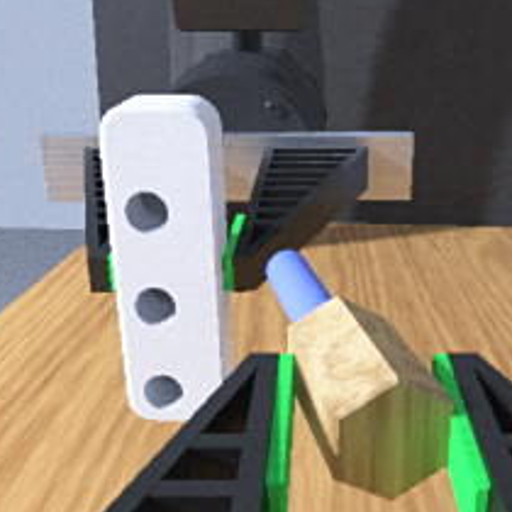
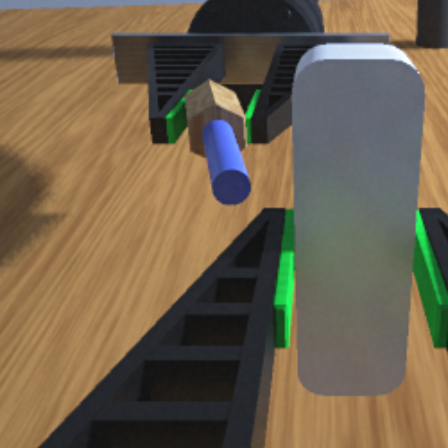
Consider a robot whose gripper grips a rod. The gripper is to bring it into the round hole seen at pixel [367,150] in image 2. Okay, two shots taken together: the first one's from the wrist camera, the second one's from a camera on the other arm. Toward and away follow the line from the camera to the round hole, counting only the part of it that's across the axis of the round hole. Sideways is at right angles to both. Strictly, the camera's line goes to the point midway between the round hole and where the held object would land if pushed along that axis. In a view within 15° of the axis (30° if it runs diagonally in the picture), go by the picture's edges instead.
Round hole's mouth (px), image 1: (146, 212)
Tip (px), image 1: (287, 270)
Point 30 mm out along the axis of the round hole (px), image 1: (112, 255)
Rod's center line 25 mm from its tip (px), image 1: (314, 312)
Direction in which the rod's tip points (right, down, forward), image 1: [-0.23, -0.39, 0.89]
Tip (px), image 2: (231, 187)
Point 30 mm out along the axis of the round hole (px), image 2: (359, 112)
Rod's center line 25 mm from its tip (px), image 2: (222, 152)
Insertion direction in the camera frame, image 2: [0.00, 0.40, -0.92]
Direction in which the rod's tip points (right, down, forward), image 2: [0.24, 0.39, -0.89]
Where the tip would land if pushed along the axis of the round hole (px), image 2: (227, 197)
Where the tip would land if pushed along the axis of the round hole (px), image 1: (288, 261)
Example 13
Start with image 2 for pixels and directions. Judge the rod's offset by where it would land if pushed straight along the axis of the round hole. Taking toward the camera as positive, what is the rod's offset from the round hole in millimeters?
-14.7 mm
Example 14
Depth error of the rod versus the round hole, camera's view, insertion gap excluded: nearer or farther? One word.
farther
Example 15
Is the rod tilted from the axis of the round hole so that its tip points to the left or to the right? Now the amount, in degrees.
Right, 14°
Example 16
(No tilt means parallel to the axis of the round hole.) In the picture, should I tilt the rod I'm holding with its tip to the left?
Yes
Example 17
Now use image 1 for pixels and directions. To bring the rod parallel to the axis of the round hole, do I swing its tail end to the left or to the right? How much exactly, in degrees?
Left, 12°
